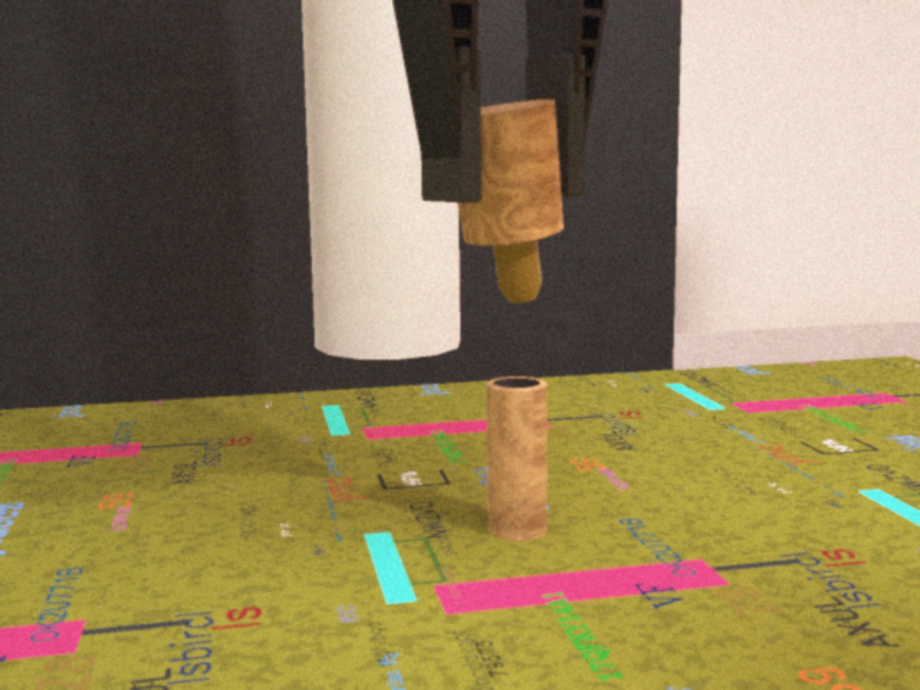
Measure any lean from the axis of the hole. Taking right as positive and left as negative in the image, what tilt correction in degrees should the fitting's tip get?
-7.0°
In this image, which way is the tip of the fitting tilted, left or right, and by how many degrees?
Right, 7.0 degrees
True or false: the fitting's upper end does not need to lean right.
false
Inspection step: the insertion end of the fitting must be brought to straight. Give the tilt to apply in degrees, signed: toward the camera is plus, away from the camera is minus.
5.8°
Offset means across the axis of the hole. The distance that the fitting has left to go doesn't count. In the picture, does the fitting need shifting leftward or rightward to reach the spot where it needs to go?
It needs shifting leftward.
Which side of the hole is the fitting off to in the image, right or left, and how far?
Right, 1.6 mm
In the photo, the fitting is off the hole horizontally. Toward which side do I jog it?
The left side
